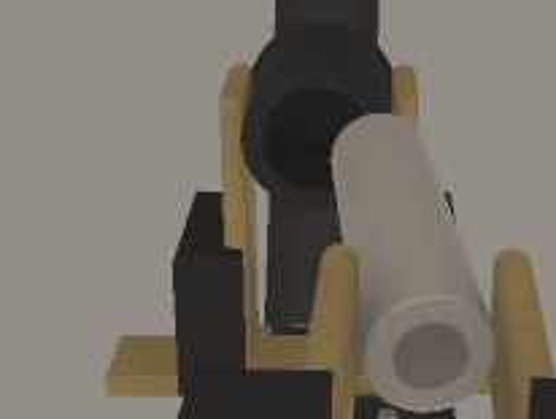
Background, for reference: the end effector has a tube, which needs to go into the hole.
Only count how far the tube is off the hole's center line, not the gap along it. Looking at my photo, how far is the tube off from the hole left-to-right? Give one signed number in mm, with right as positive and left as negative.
+13 mm

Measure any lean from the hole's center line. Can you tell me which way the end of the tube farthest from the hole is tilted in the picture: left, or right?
Right

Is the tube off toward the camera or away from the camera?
toward the camera

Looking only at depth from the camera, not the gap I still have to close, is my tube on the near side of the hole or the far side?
It's on the near side.

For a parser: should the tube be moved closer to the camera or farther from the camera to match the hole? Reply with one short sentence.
It should be moved farther from the camera.
